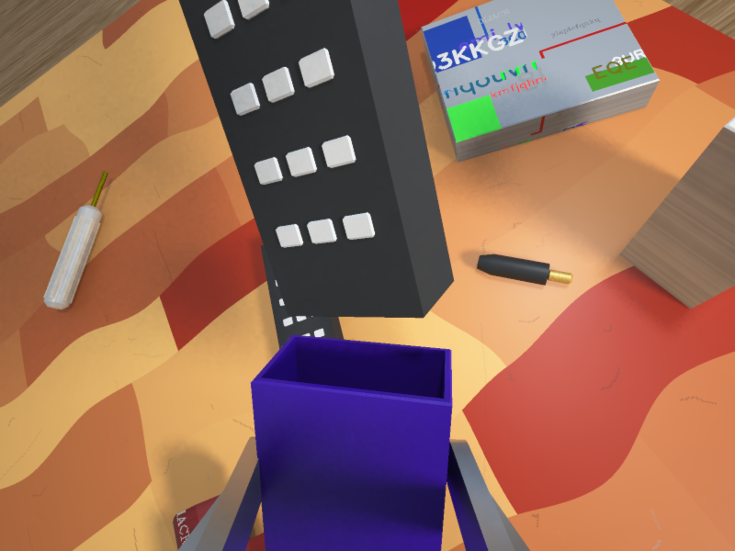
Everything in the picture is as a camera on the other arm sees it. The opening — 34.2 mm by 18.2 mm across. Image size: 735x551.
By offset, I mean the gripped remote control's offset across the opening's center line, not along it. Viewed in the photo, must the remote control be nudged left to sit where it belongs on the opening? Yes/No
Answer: Yes
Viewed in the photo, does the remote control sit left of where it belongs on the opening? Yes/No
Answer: No
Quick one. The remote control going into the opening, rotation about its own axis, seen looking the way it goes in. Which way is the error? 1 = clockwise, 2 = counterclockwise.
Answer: 1
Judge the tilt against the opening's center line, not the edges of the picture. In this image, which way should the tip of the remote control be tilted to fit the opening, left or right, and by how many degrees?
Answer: Left, 15 degrees
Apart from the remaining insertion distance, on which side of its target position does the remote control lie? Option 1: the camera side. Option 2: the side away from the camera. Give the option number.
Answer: 2
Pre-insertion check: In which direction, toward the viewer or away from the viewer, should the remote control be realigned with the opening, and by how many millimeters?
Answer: Toward the viewer, 3.4 mm
